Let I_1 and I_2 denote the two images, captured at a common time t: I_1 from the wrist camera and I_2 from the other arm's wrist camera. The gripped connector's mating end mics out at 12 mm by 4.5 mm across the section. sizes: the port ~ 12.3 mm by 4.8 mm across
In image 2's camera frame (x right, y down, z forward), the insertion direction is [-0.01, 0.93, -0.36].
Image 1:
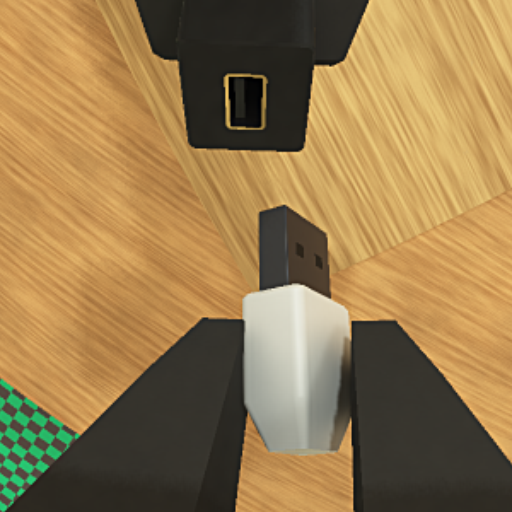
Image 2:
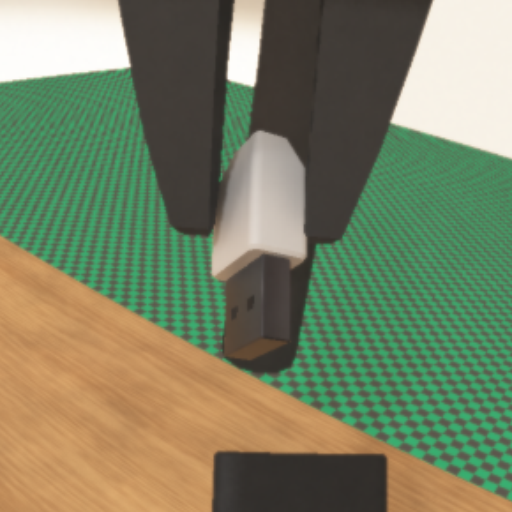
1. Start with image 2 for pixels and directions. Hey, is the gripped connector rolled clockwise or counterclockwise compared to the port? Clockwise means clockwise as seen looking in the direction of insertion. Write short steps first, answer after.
Across its leading end, its midline runs from (241, 347) to (270, 351)
Matched to the port, that would run from (239, 350) to (272, 349)
So it's rolled about 33° counterclockwise
So: counterclockwise
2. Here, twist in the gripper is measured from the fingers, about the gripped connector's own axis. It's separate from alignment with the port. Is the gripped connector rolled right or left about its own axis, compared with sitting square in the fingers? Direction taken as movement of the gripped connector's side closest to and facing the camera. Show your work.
Across its leading end, its midline runs from (241, 347) to (270, 351)
Square in the fingers, that would run from (239, 349) to (272, 350)
So it's rolled about 28° right
So: right
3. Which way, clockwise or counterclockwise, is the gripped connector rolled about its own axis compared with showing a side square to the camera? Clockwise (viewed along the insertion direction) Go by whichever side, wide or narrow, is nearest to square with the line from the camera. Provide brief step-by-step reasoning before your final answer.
Across its leading end, its midline runs from (241, 347) to (270, 351)
Square to the camera, that would run from (239, 349) to (272, 350)
So it's rolled about 27° counterclockwise
So: counterclockwise
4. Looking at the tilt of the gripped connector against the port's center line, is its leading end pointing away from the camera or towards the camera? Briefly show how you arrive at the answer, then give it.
Leading end at (256, 349)
30 mm back along its center line: (259, 161)
If it were straight, that would be at (265, 157)
The difference has a component of 3.6 px away from the camera
At about 3.03 px/mm, that's 3.6 / 3.03 = 1.2 mm
Its back end leans asin(1.2 / 30) = 2° that way, so its leading end points towards the camera
So: towards
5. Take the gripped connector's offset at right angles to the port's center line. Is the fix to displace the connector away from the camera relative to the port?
No
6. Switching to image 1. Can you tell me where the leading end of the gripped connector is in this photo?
(293, 222)
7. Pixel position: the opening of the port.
(245, 103)
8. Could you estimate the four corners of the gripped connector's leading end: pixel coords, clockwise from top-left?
(257, 211), (285, 203), (327, 232), (301, 239)
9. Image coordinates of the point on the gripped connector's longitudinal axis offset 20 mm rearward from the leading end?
(299, 359)
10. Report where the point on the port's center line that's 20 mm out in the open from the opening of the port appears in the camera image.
(239, 226)
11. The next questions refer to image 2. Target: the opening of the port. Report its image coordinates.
(305, 460)
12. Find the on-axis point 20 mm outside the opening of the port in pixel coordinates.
(307, 305)
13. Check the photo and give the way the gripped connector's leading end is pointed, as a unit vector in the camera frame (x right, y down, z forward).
[0.02, 0.92, -0.39]
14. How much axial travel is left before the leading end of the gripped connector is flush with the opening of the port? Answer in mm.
15.6 mm
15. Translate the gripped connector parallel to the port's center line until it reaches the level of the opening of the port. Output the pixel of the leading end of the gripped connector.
(252, 462)
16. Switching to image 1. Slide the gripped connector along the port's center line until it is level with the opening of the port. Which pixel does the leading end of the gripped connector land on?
(293, 132)
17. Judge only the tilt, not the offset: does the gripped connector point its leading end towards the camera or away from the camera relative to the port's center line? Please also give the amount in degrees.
2° towards
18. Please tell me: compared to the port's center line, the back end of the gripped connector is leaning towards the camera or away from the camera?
away
